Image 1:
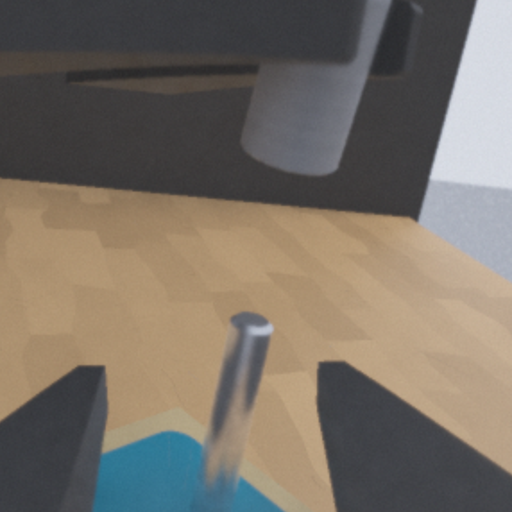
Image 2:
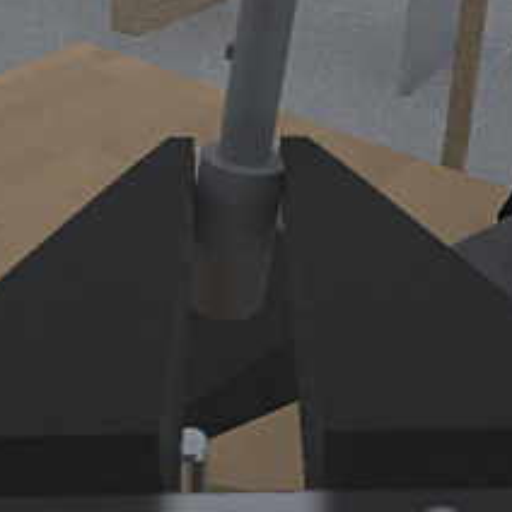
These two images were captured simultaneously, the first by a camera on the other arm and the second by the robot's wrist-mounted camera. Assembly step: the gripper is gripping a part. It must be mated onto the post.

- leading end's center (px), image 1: (288, 154)
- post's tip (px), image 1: (252, 319)
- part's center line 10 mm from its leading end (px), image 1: (307, 88)
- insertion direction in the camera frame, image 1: [-0.19, 0.96, 0.23]
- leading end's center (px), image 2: (221, 295)
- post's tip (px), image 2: (190, 441)
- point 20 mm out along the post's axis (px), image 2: (195, 343)
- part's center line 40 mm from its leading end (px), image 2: (257, 66)
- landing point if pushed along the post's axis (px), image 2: (213, 431)
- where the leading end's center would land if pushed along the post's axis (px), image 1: (249, 331)
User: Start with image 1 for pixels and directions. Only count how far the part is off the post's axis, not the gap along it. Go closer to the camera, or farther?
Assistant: Farther.
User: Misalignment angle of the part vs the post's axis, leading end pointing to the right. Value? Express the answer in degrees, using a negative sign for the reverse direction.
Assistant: -4
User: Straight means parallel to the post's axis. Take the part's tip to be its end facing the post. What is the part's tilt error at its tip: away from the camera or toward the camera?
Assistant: The tip is off by 8° away from the camera.
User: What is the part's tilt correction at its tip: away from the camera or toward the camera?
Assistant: The tip needs 8° toward the camera.
